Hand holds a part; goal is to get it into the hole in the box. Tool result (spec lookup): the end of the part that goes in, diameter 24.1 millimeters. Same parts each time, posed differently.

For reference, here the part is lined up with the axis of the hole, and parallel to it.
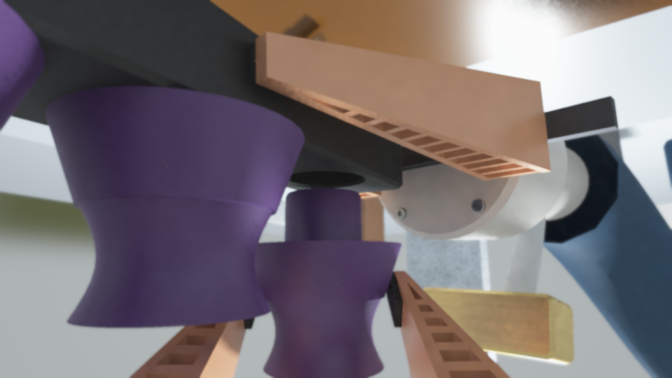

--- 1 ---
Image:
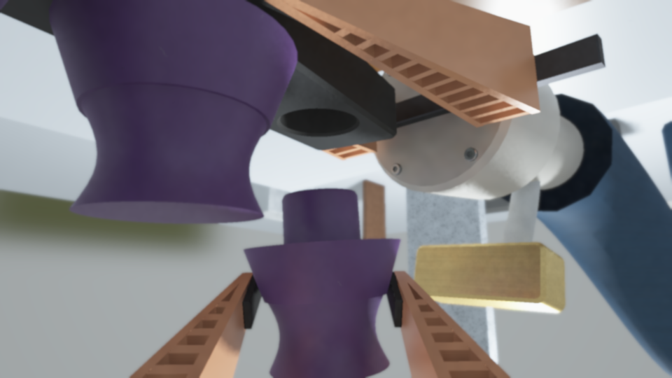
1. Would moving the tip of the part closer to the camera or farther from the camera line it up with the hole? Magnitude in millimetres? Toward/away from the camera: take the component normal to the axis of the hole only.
0 mm
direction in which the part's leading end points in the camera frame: [-0.07, -0.98, 0.18]
